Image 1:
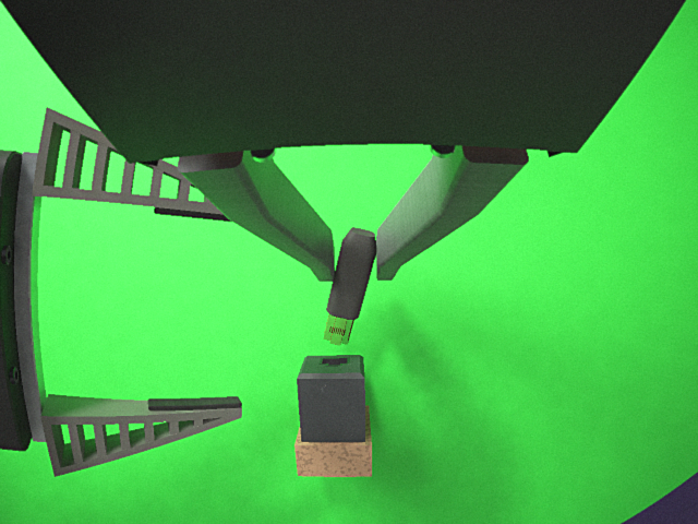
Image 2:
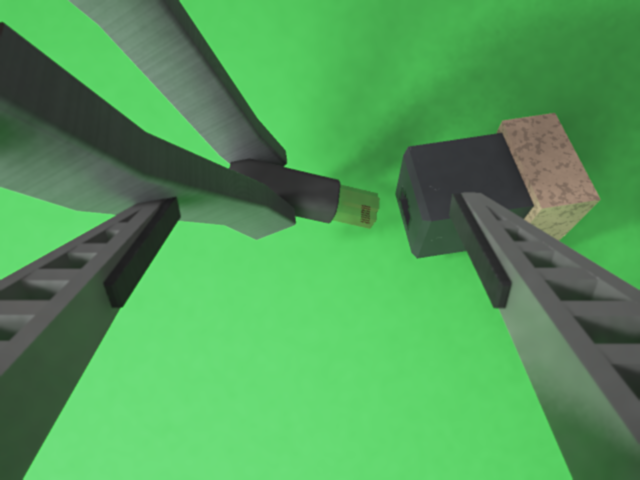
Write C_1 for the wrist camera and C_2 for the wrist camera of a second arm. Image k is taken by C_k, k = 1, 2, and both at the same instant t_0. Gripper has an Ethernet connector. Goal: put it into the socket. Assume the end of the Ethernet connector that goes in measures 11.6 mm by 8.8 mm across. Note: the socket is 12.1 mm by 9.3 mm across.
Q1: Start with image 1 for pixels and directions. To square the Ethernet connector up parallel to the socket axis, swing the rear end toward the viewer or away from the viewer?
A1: Away
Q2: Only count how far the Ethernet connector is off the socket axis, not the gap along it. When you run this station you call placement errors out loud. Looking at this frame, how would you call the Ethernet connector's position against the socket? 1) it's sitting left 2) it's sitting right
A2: 2
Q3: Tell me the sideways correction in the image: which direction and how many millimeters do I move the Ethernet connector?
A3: Left, 1 mm
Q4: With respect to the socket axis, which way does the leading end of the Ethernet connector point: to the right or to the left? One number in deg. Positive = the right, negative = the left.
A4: -13
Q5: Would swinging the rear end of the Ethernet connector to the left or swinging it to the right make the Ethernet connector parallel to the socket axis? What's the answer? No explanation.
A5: Left
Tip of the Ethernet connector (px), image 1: [335, 338]
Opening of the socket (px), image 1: [334, 360]
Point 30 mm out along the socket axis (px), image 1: [332, 299]
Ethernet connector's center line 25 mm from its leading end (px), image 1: [347, 292]
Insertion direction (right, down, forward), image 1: [0.02, 1.00, 0.09]
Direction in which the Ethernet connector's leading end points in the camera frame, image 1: [-0.22, 0.90, 0.37]
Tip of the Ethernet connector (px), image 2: [374, 211]
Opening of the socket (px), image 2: [405, 208]
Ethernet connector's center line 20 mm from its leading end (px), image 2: [321, 199]
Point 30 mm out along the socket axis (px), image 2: [324, 220]
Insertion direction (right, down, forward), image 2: [0.99, -0.15, 0.03]
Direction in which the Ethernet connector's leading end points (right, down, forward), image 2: [0.96, 0.20, 0.17]
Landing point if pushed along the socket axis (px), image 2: [404, 206]
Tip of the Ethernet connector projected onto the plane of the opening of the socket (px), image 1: [336, 360]
